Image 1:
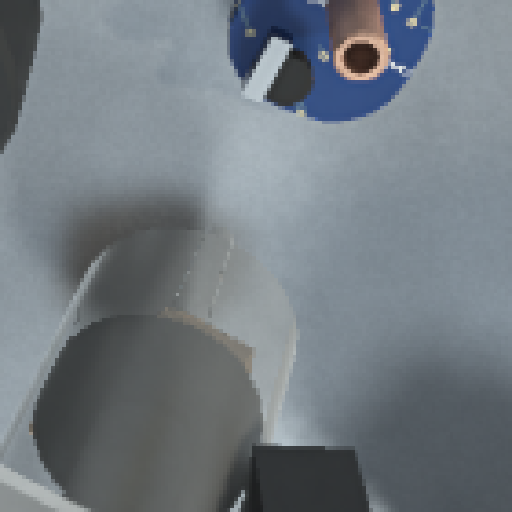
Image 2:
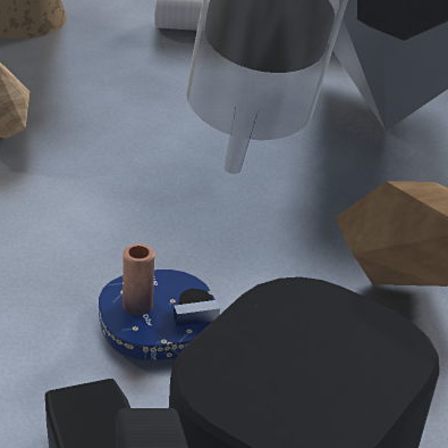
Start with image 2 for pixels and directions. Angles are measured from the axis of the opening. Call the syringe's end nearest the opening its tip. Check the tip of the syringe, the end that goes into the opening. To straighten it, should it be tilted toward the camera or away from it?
Toward the camera
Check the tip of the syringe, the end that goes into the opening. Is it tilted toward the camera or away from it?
Away from it
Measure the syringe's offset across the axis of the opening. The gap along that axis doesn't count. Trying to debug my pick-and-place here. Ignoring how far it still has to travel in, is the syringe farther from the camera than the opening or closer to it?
Closer
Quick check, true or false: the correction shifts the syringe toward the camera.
False
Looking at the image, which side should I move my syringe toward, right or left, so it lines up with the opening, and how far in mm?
Left, 18.6 mm
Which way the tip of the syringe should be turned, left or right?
It should be turned to the right.
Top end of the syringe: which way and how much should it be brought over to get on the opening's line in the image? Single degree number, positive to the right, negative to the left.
-5.9°
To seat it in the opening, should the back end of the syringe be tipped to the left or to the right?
left
